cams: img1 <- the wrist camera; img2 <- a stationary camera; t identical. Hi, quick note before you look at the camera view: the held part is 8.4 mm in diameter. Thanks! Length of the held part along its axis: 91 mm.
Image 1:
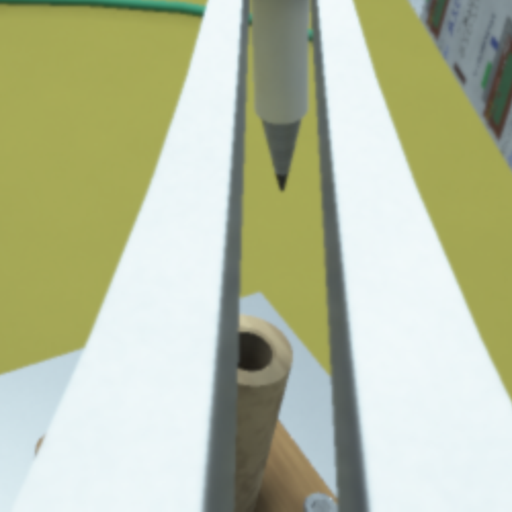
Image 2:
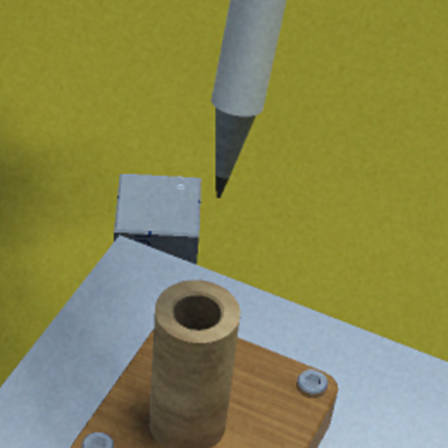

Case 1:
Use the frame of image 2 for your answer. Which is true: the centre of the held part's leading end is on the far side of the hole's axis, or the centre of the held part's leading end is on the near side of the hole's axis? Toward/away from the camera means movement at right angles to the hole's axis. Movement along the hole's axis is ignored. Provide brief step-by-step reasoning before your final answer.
Image 2: leading end at (218, 196), hole at (197, 310)
Image 1: leading end at (282, 189), hole at (247, 348)
Let g be the gap along the axis, d the offset away from image 2's camera, and s the offset to the right in image 2
s ≈ 1.7 mm
In image 2 it looks 19.2 mm out along the axis: 0.68 g + 0.73 d = 19.2
In image 1 it looks 24.7 mm out along the axis: 0.73 g - 0.62 d + 0.29 s = 24.7
Solving: g = 31.0 mm, d = -2.6 mm
Answer: near side
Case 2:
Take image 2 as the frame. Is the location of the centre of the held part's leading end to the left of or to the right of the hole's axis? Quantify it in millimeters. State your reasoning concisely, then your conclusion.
Leading end at (218, 196), hole at (197, 310)
Gap along the axis ≈ 31.1 mm
Pushed straight in, it lands at (205, 322)
Its miss has a component of 9.4 px right
Scale that way ≈ 5.39 px/mm
Offset = 9.4 / 5.39 = 1.7 mm
Answer: 1.7 mm right
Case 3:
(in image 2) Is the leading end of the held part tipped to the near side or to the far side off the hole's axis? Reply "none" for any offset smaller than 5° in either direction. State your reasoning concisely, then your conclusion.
If it were straight, the held part would be seen about 48° from end-on
It's seen about 61° from end-on
Its back end leans 61 - 48 = 13° to the far side, so its leading end points to the near side
Answer: near side
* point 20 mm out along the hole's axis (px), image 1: (269, 256)
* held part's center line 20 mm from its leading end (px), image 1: (281, 91)
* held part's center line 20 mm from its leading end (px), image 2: (240, 86)
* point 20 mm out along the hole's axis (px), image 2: (204, 232)
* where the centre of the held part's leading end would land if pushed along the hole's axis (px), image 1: (248, 335)
